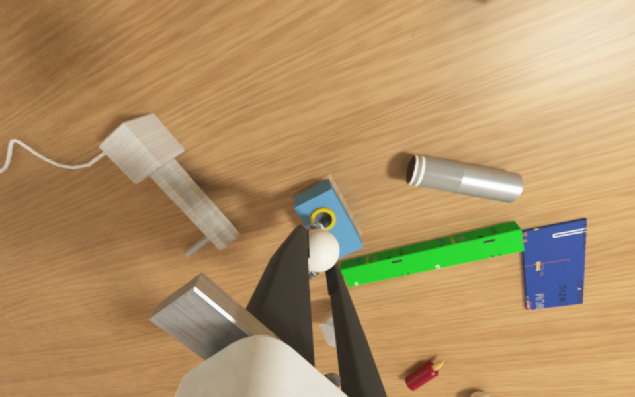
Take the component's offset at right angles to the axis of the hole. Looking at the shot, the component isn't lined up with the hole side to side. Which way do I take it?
Right
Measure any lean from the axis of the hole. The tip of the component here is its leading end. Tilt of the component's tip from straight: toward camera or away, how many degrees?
Away, 2°
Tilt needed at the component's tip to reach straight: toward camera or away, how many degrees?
Toward, 2°
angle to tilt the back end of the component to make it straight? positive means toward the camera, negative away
-2°
